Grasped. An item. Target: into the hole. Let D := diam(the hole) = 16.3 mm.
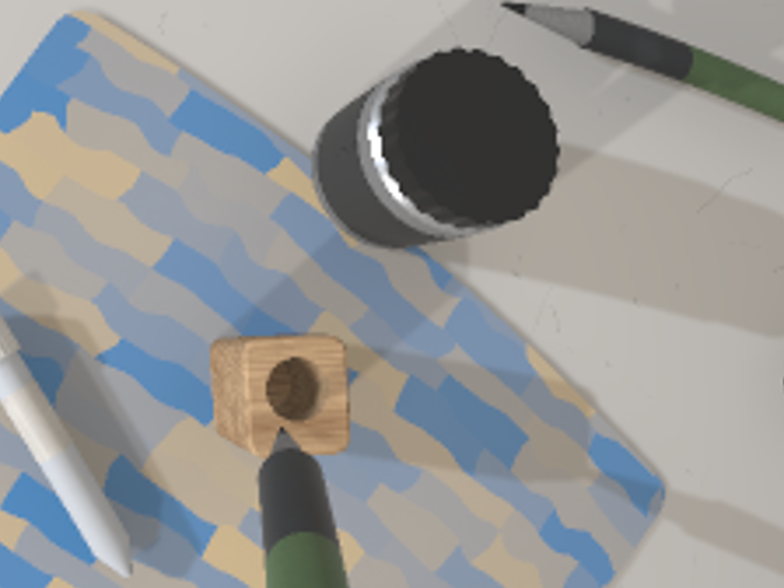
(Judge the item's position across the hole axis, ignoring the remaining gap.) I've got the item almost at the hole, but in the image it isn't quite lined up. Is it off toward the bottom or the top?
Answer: bottom
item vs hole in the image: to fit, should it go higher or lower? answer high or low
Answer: high
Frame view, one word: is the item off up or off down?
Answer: down
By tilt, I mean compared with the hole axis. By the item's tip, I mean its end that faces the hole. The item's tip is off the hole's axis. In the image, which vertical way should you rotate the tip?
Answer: Down
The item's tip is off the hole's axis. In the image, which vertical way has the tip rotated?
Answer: Up
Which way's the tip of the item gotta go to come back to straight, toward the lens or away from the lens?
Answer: Toward
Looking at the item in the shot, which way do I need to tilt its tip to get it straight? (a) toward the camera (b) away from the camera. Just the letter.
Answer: a
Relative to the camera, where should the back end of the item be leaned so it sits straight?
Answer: Away from the camera
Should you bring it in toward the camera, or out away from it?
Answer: Out away from it
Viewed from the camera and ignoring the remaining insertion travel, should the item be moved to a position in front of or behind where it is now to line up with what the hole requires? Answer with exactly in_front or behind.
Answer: behind
